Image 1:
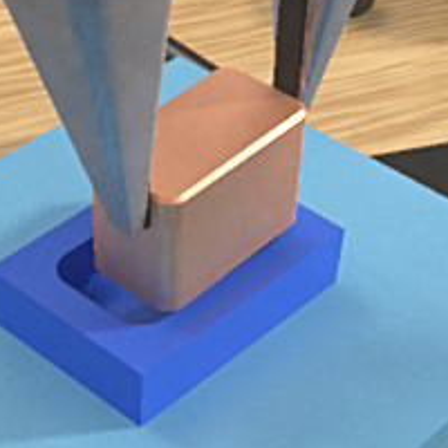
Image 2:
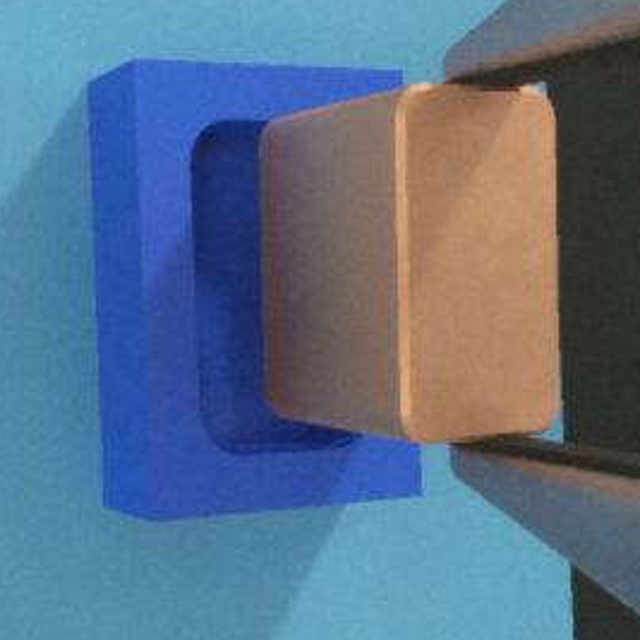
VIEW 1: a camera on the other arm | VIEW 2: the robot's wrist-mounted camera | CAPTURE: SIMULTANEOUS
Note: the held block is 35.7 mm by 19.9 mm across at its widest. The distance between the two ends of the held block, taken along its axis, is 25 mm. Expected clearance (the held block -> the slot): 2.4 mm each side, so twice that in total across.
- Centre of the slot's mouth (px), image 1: [169, 248]
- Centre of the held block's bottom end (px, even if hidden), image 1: [196, 242]
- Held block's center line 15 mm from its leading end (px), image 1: [198, 176]
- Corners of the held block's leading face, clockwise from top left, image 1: [92, 266], [221, 176], [297, 219], [169, 316]
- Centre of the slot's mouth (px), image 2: [283, 285]
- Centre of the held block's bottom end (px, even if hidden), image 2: [329, 267]
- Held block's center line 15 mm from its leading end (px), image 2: [415, 264]
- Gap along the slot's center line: 3 mm
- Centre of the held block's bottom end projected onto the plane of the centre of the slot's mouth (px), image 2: [315, 268]
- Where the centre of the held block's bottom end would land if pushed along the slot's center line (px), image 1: [195, 254]
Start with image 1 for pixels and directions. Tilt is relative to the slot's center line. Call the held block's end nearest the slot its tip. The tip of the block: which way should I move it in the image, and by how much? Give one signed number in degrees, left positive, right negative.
2°
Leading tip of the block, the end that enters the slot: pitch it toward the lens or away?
Toward the lens
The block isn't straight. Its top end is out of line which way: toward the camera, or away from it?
toward
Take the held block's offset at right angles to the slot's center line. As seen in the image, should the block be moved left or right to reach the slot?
Left
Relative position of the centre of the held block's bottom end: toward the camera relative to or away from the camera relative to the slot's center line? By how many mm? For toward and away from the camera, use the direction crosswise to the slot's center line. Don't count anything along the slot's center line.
1 mm toward
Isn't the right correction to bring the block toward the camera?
No
